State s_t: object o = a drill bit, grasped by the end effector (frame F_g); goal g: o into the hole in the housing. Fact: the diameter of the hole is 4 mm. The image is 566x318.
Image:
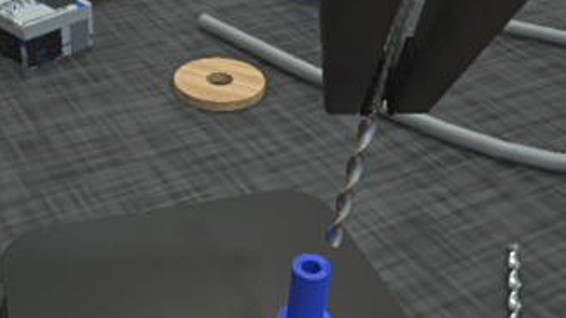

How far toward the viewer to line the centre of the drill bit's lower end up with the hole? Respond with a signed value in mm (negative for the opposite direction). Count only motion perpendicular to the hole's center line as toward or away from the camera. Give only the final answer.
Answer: 3

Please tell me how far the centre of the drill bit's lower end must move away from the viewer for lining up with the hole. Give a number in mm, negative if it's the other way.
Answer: -3

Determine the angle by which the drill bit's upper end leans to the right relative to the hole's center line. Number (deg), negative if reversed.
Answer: 7

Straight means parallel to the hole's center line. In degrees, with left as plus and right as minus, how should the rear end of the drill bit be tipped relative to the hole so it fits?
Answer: +7°

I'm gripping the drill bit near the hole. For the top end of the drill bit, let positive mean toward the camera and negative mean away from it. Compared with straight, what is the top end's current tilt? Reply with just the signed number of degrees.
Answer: -6

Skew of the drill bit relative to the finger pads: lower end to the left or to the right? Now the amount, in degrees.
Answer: 11° left

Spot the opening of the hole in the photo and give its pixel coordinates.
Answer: (311, 266)

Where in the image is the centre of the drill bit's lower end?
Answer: (331, 242)

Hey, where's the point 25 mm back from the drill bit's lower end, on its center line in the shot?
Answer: (363, 137)

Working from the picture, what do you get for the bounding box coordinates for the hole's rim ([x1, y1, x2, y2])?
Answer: [301, 260, 321, 272]

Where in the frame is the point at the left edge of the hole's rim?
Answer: (301, 264)

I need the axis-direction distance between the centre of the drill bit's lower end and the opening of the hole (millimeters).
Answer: 4

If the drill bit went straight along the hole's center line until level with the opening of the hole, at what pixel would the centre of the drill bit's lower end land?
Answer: (329, 258)

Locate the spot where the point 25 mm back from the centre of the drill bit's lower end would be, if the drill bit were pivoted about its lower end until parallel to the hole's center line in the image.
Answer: (346, 140)
